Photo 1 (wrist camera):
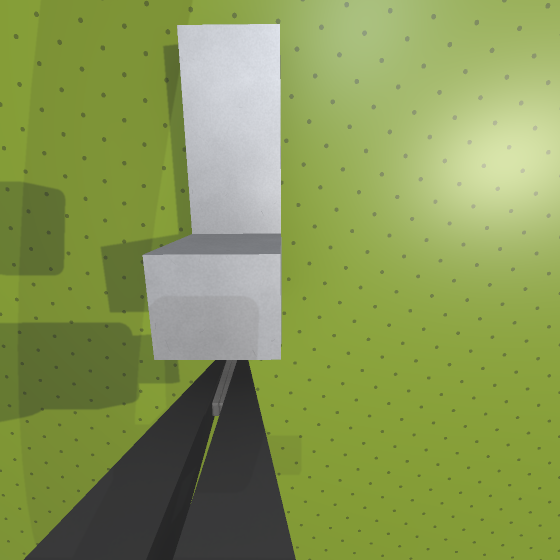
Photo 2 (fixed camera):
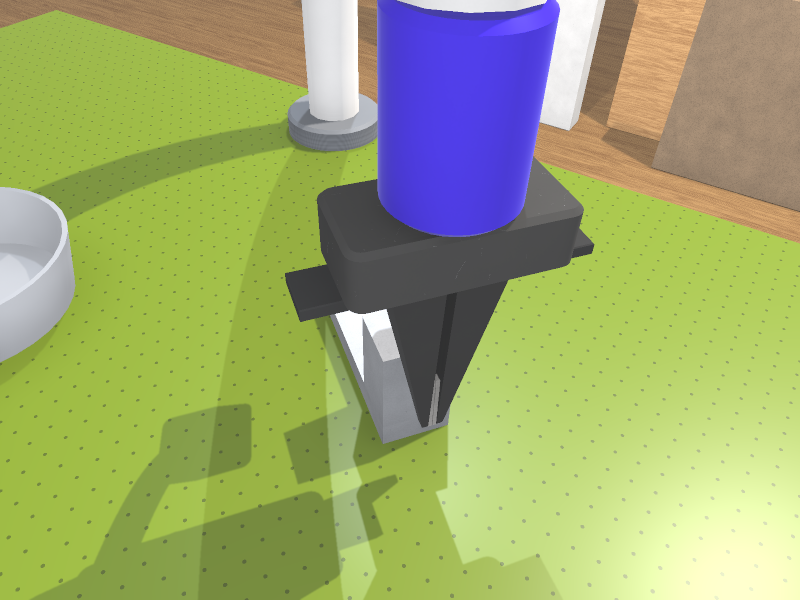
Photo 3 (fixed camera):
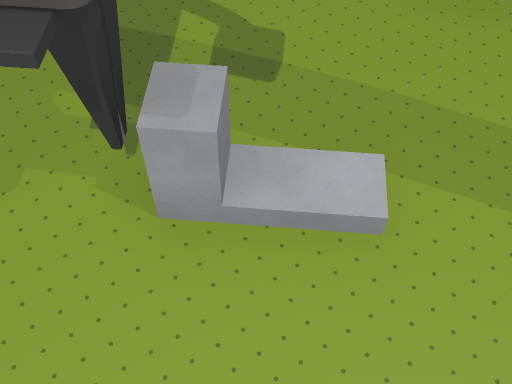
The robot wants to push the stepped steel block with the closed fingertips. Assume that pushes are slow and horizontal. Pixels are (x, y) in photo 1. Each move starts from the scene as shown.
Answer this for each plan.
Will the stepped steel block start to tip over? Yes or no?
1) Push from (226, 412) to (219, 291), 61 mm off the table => No
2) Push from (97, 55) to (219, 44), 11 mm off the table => No
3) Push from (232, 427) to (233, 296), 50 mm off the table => No
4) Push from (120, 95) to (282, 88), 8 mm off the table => No
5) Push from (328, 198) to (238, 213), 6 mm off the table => No
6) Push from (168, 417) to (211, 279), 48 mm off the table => No
